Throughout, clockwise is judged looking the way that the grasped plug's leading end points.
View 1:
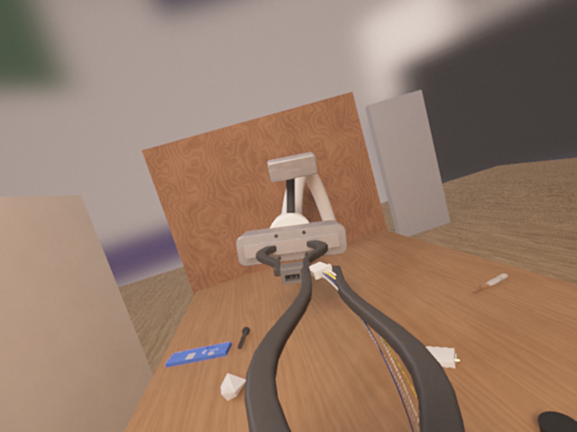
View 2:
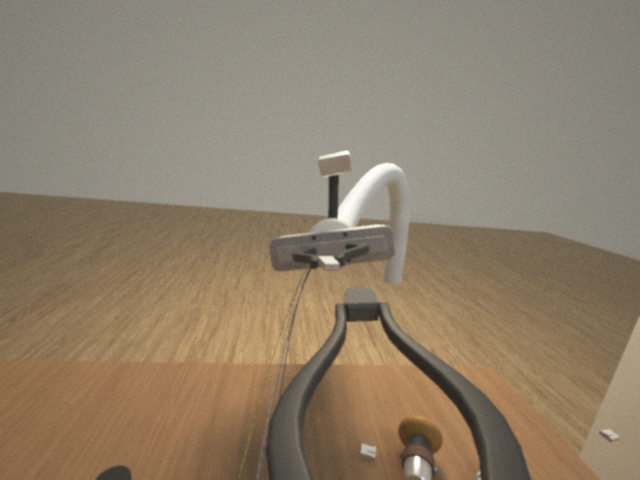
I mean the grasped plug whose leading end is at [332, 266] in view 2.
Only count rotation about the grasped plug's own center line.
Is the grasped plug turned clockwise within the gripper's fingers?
no
